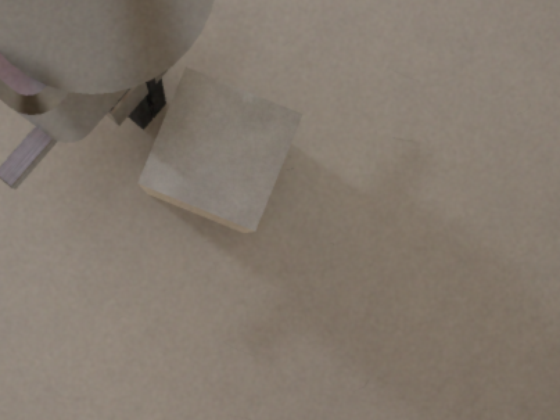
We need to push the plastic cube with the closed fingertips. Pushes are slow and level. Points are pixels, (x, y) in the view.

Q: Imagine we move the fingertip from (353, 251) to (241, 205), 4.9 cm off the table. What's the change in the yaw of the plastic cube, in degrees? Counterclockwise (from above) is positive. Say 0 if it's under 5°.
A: -20
